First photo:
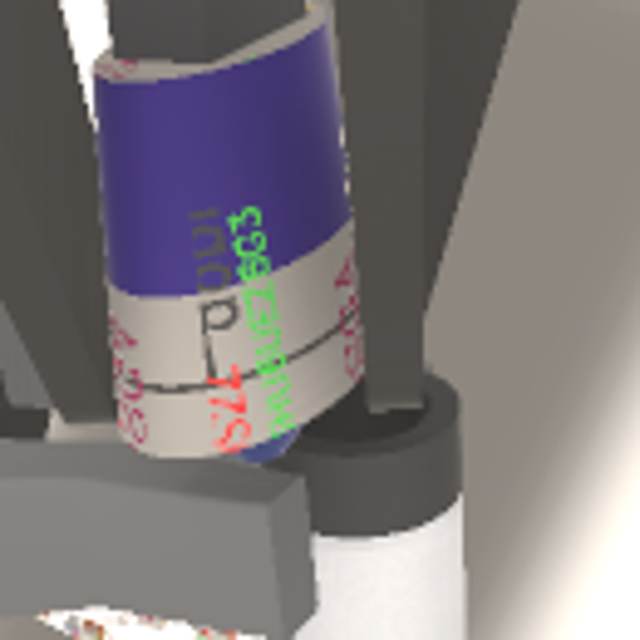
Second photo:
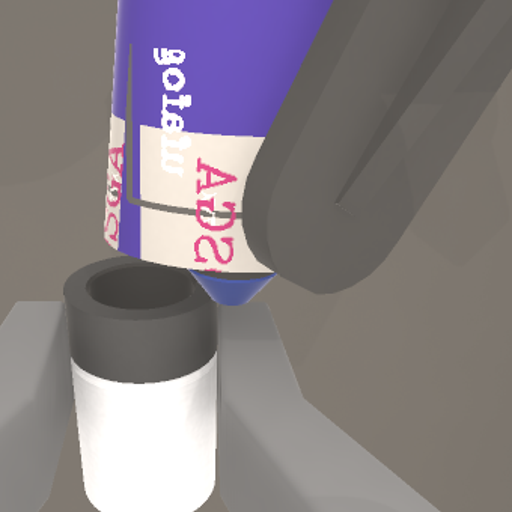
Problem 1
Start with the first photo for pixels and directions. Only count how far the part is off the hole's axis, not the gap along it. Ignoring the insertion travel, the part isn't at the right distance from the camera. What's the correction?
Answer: Move it farther from the camera.
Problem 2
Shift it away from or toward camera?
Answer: Away
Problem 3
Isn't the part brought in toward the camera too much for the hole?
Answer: Yes
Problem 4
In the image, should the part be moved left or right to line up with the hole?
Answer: Right
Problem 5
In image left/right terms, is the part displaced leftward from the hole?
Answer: Yes
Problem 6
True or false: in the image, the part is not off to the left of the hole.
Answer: False
